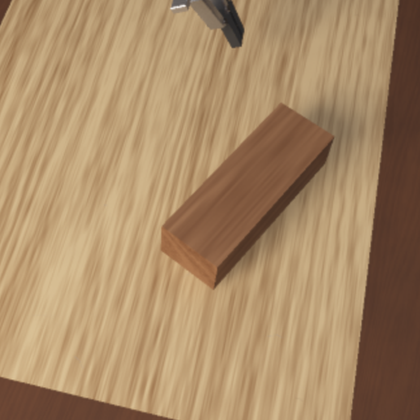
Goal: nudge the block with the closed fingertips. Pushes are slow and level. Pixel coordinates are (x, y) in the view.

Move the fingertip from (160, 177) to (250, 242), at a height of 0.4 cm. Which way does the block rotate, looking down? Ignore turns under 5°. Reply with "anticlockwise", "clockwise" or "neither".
anticlockwise
